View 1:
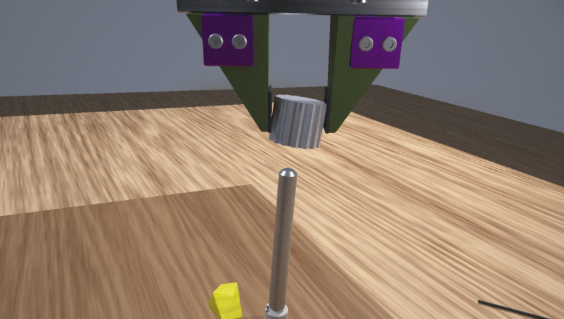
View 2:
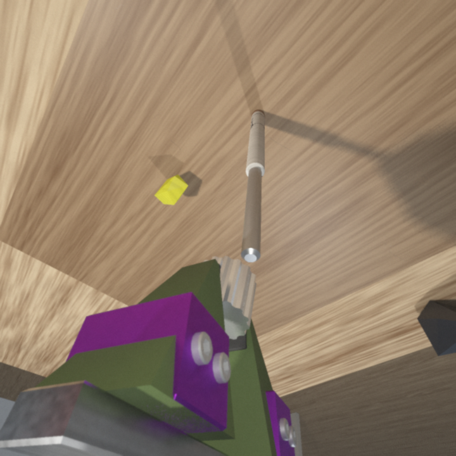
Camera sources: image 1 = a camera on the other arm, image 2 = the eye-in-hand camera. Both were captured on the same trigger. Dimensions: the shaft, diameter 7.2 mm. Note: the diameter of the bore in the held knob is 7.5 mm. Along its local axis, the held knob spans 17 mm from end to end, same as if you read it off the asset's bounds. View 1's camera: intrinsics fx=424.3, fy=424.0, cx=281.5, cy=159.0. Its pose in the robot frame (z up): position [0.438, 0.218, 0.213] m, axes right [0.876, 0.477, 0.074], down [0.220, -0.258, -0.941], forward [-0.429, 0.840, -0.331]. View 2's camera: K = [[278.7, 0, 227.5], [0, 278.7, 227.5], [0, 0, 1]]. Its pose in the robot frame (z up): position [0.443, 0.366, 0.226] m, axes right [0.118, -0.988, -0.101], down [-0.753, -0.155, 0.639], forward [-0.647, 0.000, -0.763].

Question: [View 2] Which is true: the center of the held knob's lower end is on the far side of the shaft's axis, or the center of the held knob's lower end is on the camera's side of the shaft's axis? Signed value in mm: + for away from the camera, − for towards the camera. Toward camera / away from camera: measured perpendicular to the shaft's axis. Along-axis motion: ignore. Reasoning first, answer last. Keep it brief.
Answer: View 2: leading end at x=226, y=278, shaft at x=250, y=258
View 1: leading end at x=294, y=141, shaft at x=288, y=169
Let g be the gap along the axis, d the offset away from view 2's camera, and s the offset to the right in view 2
s ≈ -7.7 mm
In view 2 it looks 7.3 mm out along the axis: 0.72 g + 0.69 d + 0.04 s = 7.3
In view 1 it looks 1.4 mm across the axis (right is positive): -0.93 d - 0.36 s = 1.4
Solving: g = 9.2 mm, d = 1.5 mm
Answer: 1.5
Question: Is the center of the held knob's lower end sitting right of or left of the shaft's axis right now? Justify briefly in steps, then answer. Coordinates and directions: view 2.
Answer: Leading end at x=226, y=278, shaft at x=250, y=258
Gap along the axis ≈ 9.1 mm
Pushed straight on, it lands at x=229, y=258
Its miss has a component of 20.9 px left
Scale that way ≈ 2.73 px/mm
Offset = 20.9 / 2.73 = 7.7 mm
Answer: left
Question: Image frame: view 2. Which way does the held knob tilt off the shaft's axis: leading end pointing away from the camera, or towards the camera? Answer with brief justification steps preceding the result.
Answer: Leading end at x=226, y=278
10 mm back along its center line: x=220, y=301
If it were straight, that would be at x=223, y=302
The difference has a component of 0.8 px towards the camera
At about 1.88 px/mm, that's 0.8 / 1.88 = 0.4 mm
Its back end leans asin(0.4 / 10) = 2° that way, so its leading end points away from the camera
Answer: away
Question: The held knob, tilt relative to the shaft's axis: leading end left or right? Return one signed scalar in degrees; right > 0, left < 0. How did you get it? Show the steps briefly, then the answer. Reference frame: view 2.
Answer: Leading end at x=226, y=278
10 mm back along its center line: x=220, y=301
If it were straight, that would be at x=223, y=302
The difference has a component of 3.2 px left
At about 3.16 px/mm, that's 3.2 / 3.16 = 1.0 mm
Its back end leans asin(1.0 / 10) = 6° that way, so its leading end points right
Answer: 6
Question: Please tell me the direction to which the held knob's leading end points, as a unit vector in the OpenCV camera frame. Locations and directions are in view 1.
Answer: [-0.16, 0.95, 0.26]
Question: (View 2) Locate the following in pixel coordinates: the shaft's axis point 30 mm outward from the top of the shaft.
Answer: x=246, y=334
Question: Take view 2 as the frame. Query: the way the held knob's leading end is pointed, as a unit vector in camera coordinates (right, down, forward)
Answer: [0.20, -0.59, 0.78]
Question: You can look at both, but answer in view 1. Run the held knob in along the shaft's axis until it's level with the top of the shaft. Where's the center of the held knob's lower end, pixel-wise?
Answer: x=292, y=163
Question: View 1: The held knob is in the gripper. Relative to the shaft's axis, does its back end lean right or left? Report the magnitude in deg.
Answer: 4° right
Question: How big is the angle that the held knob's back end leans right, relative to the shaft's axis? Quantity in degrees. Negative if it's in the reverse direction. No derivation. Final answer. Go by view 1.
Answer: 4
